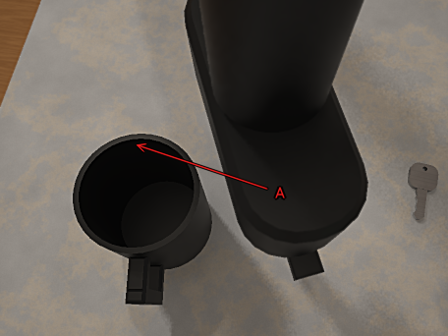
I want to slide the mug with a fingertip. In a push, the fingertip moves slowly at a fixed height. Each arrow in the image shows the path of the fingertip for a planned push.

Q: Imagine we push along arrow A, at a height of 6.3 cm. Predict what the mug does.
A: It slides, and turns counterclockwise by about 35° (seen from above).
